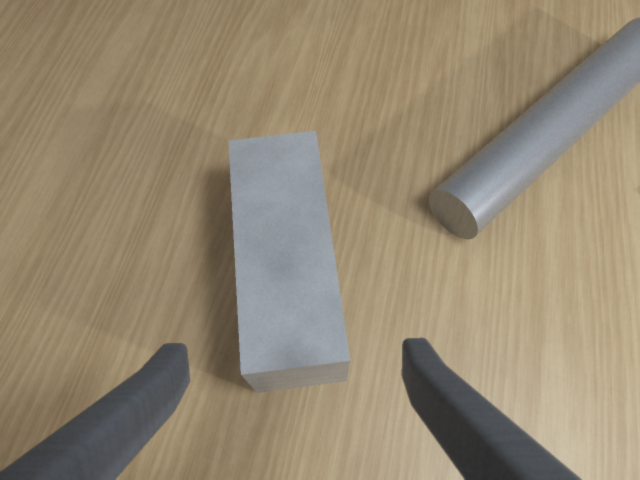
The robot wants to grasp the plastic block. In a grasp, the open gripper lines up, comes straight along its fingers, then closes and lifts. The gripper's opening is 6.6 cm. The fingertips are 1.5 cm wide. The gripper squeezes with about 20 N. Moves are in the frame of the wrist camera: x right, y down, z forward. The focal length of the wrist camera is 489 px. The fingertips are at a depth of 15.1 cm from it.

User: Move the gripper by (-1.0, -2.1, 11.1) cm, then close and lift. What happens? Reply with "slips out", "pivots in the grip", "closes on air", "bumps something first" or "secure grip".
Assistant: secure grip
